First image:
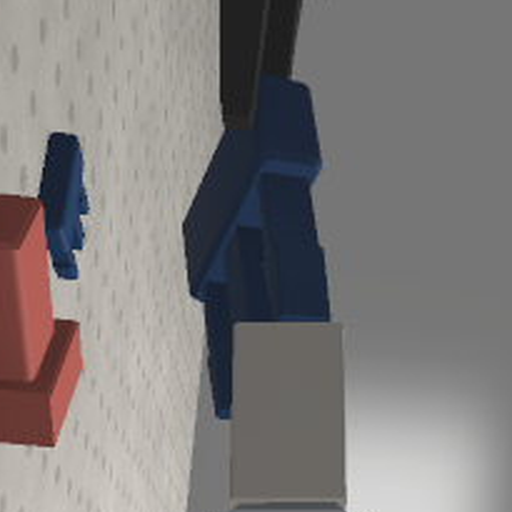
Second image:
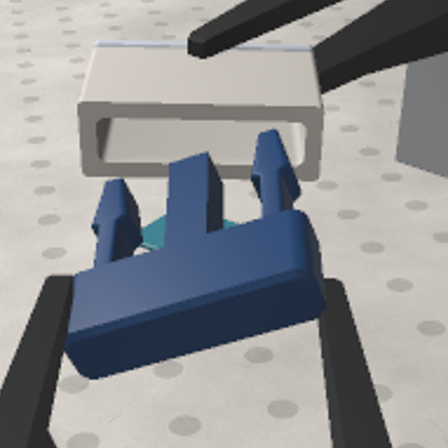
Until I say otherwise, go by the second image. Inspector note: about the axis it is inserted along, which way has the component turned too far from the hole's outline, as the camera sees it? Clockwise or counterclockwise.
counterclockwise

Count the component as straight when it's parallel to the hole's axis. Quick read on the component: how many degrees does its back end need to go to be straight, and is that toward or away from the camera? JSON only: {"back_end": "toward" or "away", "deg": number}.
{"back_end": "toward", "deg": 7}

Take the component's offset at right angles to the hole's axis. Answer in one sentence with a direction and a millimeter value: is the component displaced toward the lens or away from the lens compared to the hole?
It is displaced 4 mm away from the lens.

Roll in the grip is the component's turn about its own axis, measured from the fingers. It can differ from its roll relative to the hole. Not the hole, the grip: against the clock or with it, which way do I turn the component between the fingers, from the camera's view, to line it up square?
with

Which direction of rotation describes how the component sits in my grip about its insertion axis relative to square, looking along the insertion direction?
Counterclockwise

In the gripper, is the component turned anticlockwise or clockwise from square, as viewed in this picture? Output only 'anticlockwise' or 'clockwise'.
anticlockwise
